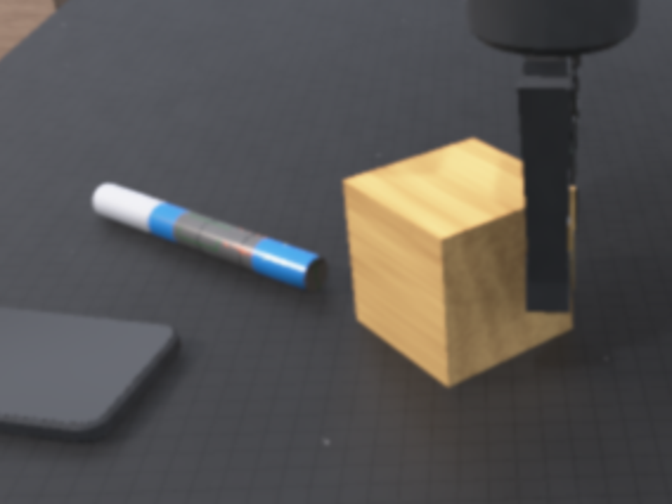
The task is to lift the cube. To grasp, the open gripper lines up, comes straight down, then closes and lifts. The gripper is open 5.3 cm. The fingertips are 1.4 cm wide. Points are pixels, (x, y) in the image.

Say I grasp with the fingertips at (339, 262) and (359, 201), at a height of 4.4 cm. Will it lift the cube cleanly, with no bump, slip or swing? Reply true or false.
false
